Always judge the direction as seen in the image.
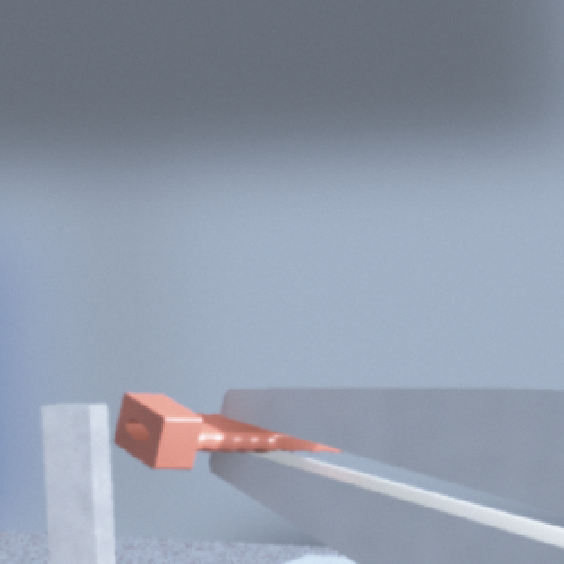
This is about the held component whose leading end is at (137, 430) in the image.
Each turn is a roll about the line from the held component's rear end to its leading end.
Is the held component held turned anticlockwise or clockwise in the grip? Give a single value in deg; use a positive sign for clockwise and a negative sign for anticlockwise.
6.0
